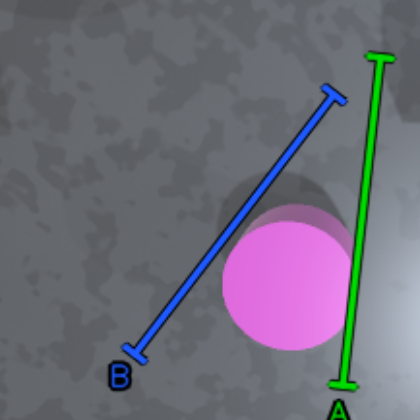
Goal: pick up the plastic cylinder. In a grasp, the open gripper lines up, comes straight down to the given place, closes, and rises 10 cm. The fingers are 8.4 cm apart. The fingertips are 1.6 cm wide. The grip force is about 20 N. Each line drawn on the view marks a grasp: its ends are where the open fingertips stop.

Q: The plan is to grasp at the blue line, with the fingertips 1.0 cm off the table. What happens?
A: It slips out as the fingers close.
